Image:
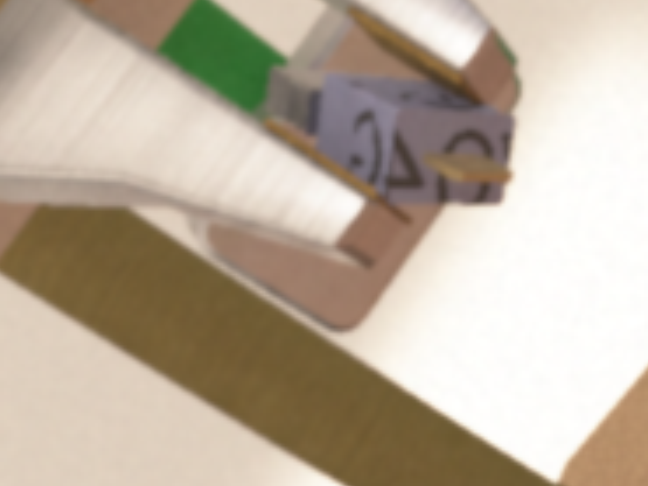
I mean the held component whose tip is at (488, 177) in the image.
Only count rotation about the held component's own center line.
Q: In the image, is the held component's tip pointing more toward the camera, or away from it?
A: toward

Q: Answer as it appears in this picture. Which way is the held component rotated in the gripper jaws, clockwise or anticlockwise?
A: anticlockwise
